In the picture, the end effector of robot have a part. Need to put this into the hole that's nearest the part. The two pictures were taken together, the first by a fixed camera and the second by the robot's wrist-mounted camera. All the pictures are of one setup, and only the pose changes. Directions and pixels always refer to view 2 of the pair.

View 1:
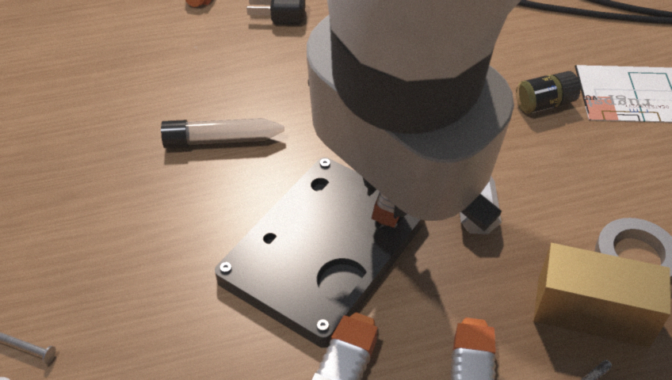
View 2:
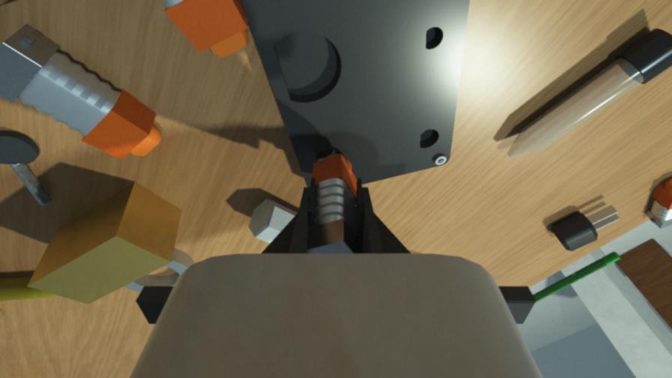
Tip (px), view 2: (335, 162)
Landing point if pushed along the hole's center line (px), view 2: (335, 161)
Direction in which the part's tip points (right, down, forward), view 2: [0.00, -0.75, 0.66]

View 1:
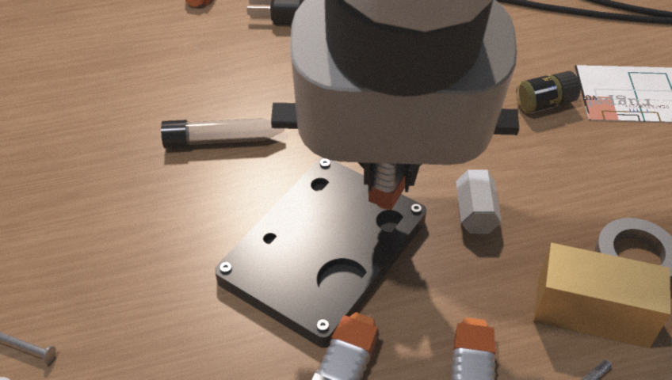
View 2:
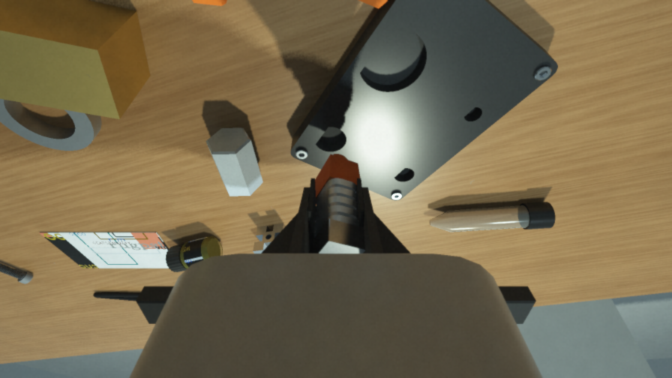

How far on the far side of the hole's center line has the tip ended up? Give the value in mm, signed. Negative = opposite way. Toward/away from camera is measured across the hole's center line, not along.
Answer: 1.9
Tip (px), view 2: (336, 162)
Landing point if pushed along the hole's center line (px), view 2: (336, 142)
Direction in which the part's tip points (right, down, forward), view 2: [0.00, -0.75, 0.66]
